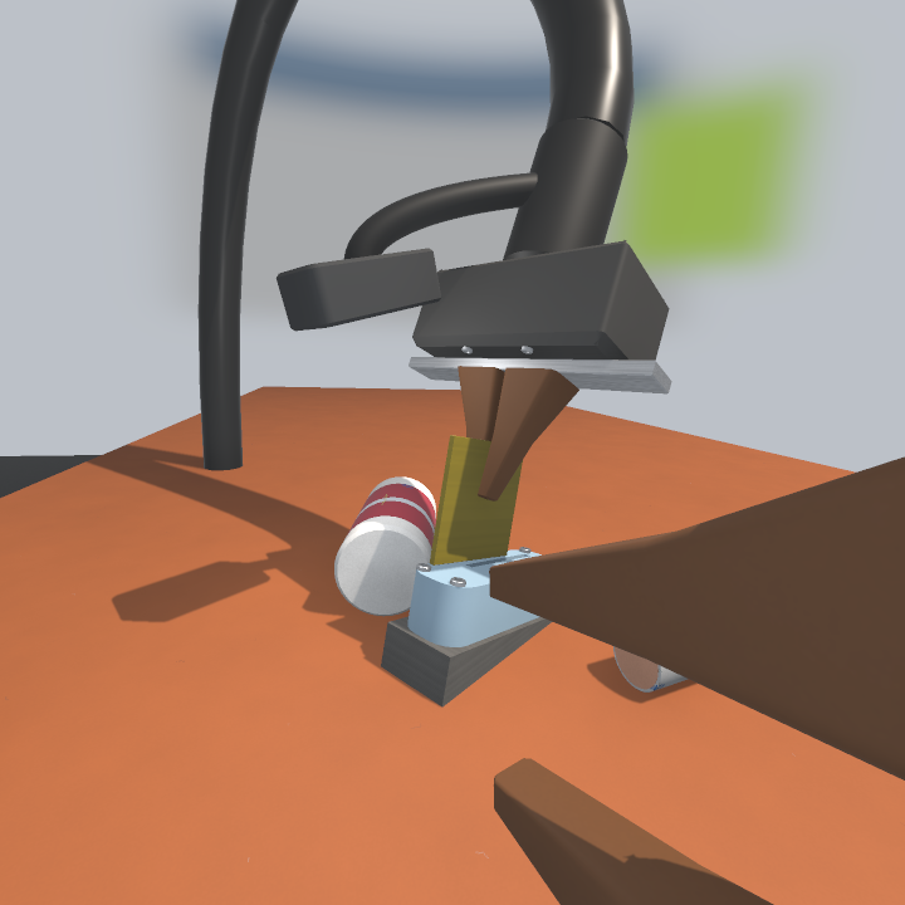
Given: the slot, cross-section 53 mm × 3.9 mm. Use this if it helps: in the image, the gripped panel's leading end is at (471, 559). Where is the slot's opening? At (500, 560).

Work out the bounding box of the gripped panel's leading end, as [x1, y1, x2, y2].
[429, 554, 506, 565]
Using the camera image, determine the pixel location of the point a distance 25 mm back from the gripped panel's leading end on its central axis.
(479, 506)
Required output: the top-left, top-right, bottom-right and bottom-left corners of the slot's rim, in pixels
(465, 564), (524, 553), (530, 556), (471, 567)
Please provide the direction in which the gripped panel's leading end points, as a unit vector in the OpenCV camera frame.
[-0.16, 0.99, 0.04]
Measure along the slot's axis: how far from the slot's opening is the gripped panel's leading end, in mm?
3.2 mm
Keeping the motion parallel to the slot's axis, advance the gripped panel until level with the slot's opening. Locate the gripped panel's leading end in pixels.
(470, 566)
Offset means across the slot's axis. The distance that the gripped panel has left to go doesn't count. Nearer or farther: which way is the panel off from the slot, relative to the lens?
Nearer
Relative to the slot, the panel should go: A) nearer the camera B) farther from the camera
B
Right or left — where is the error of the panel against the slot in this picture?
Left
